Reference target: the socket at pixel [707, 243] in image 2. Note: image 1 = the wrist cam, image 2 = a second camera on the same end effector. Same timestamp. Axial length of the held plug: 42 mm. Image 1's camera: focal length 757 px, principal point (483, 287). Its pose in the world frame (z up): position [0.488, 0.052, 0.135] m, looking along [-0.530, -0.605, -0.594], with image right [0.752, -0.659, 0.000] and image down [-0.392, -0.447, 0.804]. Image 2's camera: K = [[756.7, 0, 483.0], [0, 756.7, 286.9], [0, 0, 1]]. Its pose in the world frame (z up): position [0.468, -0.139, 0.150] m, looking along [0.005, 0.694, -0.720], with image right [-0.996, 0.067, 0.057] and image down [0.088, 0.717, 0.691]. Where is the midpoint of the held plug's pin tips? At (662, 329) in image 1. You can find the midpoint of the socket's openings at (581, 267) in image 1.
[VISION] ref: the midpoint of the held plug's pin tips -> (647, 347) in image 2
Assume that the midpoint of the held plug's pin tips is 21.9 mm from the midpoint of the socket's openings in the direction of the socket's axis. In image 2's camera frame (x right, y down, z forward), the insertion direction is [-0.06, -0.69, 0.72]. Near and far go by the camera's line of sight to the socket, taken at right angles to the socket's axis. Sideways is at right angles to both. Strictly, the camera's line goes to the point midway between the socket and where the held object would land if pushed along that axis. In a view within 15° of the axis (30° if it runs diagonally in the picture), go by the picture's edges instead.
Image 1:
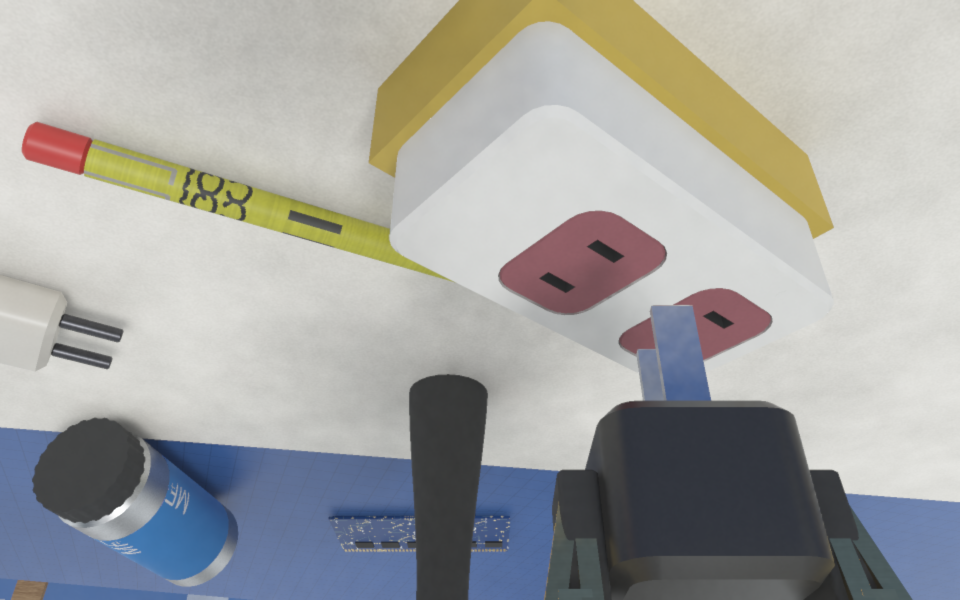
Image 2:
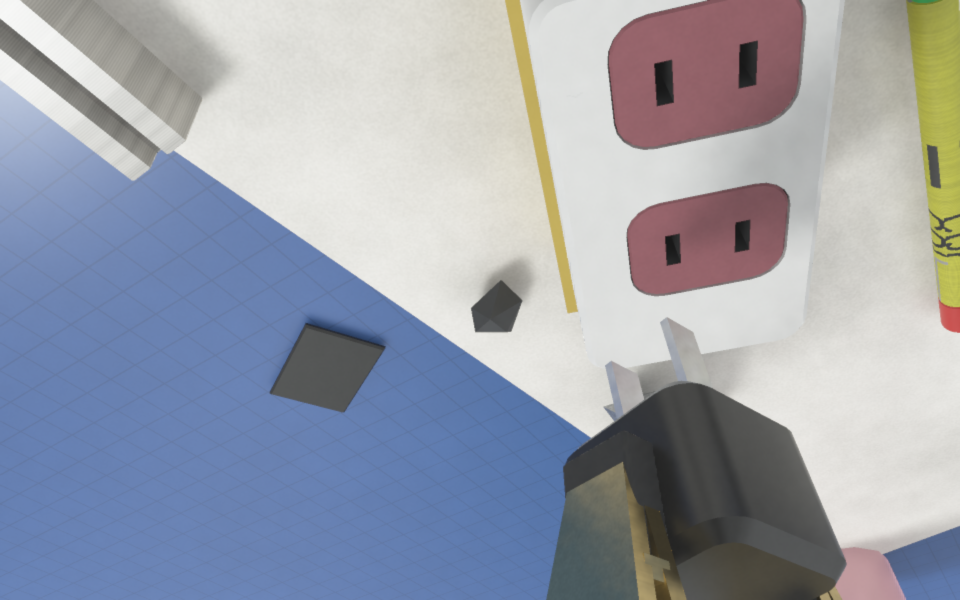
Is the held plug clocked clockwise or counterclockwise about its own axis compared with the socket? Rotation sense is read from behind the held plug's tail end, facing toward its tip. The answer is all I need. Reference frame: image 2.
counterclockwise

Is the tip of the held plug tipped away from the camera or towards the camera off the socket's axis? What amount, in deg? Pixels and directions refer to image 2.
0 deg
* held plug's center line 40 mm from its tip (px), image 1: (706, 587)
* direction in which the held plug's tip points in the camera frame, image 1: [0.00, -0.80, 0.59]
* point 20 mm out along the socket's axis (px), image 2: (740, 321)
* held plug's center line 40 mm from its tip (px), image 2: (714, 581)
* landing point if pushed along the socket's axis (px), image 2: (622, 259)
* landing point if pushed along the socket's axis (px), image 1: (645, 226)

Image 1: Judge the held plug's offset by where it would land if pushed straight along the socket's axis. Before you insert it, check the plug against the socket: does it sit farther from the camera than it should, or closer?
Closer

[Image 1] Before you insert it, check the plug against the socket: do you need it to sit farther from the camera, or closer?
Farther

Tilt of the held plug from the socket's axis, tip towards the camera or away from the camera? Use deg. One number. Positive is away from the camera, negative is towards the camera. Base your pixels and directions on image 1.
0

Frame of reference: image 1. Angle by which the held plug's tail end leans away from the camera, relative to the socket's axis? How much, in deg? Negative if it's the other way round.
0
